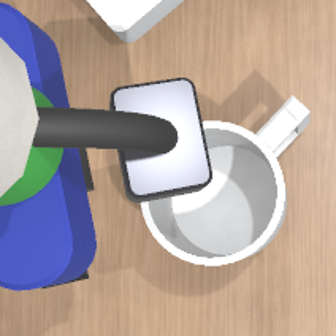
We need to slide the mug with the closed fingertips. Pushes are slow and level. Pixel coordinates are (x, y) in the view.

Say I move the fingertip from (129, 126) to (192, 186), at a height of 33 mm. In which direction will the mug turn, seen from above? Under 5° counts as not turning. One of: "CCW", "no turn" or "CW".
CCW
